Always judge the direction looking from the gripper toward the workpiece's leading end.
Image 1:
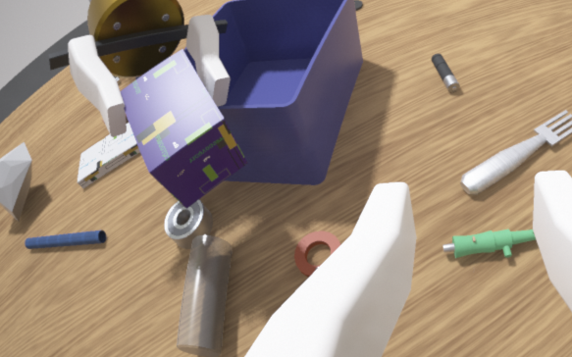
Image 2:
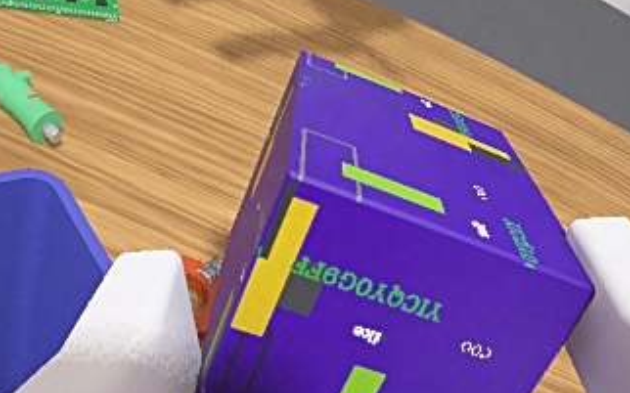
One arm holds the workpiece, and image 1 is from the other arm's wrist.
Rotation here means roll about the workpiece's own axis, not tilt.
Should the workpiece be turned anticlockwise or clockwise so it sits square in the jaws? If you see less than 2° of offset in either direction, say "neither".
Anticlockwise

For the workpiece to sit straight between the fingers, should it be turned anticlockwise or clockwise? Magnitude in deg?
Anticlockwise, 27°

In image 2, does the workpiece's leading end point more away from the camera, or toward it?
Away
